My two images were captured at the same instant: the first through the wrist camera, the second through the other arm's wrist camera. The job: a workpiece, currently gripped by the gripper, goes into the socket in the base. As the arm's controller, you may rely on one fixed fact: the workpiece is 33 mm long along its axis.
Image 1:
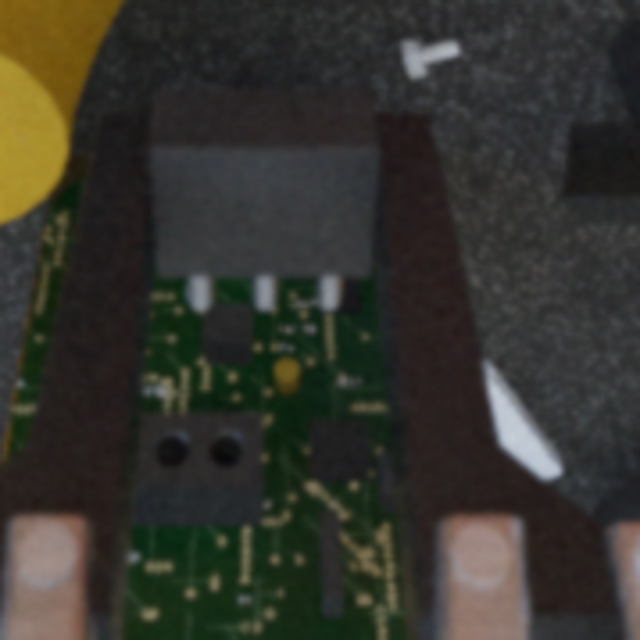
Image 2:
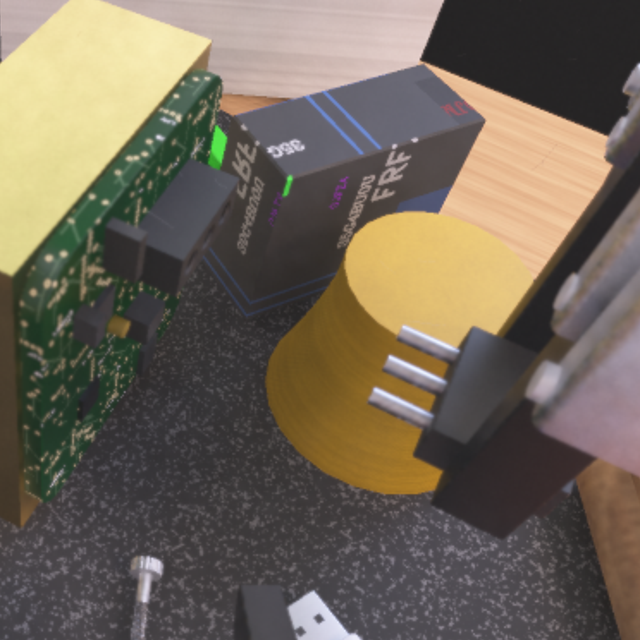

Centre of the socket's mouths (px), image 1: (172, 448)
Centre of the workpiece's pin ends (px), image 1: (264, 298)
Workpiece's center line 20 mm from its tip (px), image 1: (264, 192)
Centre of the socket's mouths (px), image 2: (208, 236)
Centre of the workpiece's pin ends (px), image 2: (385, 362)
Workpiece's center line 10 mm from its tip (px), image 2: (440, 388)
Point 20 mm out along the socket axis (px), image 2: (303, 276)
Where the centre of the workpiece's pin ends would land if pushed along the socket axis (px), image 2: (179, 272)
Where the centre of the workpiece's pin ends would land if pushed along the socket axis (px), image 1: (266, 465)

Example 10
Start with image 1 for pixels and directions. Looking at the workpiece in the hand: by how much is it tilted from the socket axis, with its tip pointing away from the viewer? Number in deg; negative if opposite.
-1

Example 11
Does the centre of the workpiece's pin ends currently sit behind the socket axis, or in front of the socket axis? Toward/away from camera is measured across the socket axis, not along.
In front

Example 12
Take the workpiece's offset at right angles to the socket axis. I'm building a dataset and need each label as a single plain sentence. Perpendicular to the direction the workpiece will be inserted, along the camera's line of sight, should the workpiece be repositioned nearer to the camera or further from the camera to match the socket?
It should be repositioned further from the camera.

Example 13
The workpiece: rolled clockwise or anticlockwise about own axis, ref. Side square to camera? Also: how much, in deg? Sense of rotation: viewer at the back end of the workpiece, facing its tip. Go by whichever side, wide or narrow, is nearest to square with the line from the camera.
0°

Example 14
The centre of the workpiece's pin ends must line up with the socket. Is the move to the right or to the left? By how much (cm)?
1.36 cm left

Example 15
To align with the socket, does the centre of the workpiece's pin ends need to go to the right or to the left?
Left

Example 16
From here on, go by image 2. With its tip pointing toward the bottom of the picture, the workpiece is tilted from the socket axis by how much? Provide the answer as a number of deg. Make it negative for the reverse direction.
-1
